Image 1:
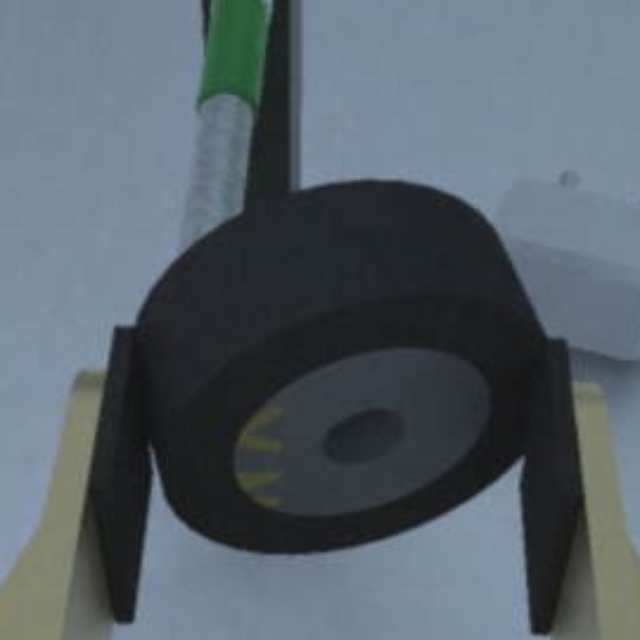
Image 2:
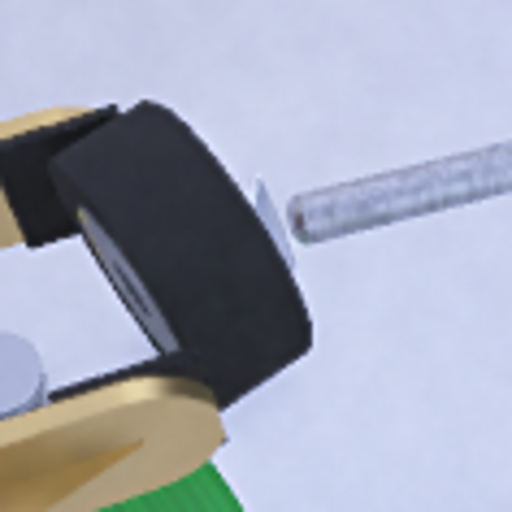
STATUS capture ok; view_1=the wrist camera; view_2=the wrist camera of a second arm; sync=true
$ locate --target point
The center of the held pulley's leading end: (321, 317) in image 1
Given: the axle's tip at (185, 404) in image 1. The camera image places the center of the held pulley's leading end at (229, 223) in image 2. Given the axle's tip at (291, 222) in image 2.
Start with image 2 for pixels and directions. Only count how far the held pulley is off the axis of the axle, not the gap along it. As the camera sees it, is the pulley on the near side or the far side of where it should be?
the near side
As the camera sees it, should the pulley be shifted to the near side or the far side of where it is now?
the far side
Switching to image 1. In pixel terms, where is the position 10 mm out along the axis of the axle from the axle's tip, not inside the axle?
(175, 479)
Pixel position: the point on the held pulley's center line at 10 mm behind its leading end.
(355, 412)
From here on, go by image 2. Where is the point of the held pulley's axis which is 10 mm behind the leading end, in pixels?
(150, 276)
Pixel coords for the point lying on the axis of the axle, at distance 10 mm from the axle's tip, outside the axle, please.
(212, 242)
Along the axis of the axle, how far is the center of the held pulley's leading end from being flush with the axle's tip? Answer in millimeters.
10.9 mm
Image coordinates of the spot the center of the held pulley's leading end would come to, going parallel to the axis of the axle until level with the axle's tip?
(328, 198)
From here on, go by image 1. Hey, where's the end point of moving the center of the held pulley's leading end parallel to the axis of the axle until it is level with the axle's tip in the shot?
(325, 236)
